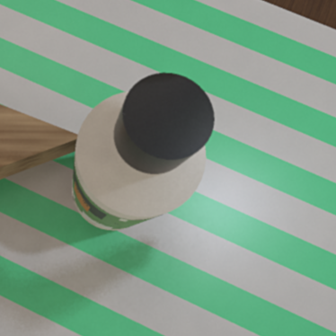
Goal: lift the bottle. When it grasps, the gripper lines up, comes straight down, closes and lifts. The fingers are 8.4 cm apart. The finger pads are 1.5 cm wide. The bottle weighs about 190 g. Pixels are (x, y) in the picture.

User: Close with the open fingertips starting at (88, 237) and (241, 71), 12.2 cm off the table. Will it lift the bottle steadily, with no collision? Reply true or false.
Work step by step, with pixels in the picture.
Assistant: Way in: clear.
The fingers overlap it by 2.1 cm from their tips.
Width at the pads: 2.7 cm
Once gripped, the pads press on it about 5° from head-on.
Weight: about 190 g
Center of mass: (125, 171), 0.8 cm horizontally from the middle of where it's gripped
The pads can hold that.
Answer: true
